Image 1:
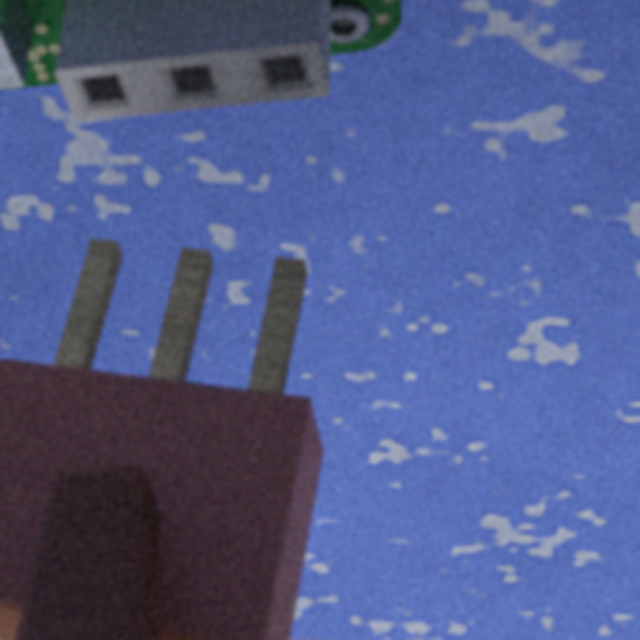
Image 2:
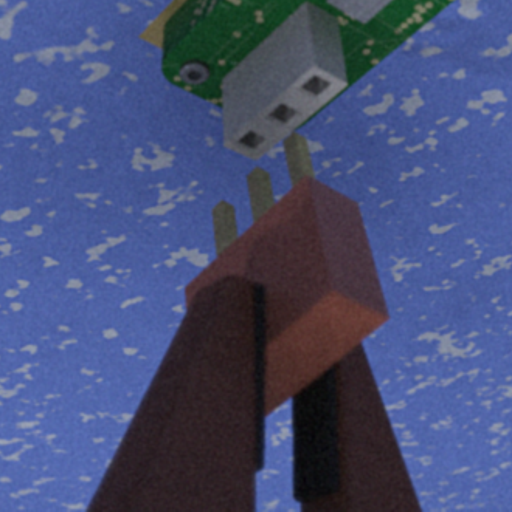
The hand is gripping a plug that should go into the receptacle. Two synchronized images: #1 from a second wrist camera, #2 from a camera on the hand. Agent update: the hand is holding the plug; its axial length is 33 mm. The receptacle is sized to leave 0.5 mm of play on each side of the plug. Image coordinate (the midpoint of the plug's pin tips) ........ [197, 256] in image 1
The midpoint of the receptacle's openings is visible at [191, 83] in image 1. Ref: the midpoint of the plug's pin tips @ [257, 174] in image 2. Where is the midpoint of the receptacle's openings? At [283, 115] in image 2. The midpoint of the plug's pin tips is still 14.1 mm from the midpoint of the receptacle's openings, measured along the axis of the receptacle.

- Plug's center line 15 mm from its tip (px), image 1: [157, 419]
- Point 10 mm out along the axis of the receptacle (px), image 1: [184, 175]
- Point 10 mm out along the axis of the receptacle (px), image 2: [287, 166]
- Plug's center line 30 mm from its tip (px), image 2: [286, 347]
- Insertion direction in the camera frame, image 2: [-0.05, -0.70, 0.71]
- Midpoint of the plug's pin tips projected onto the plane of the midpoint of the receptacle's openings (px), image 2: [254, 101]
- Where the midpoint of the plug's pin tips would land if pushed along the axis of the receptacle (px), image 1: [206, 125]
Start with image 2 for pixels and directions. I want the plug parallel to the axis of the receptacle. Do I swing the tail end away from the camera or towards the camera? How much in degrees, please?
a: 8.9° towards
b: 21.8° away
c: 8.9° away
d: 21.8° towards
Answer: c
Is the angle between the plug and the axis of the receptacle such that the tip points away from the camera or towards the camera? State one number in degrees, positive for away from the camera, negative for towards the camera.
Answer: 8.9
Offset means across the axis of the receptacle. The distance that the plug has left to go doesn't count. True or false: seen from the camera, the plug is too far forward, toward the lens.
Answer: True
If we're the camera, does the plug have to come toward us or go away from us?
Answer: away from us
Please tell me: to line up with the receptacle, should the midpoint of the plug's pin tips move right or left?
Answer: Right
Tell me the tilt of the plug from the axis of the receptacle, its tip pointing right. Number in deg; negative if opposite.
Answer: -4.7
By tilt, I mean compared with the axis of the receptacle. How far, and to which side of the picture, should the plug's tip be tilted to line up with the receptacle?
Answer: 4.7° to the right
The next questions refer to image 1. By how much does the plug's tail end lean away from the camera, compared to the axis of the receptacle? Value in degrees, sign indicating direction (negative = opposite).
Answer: 4.8
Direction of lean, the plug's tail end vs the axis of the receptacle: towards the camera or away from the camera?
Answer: Away
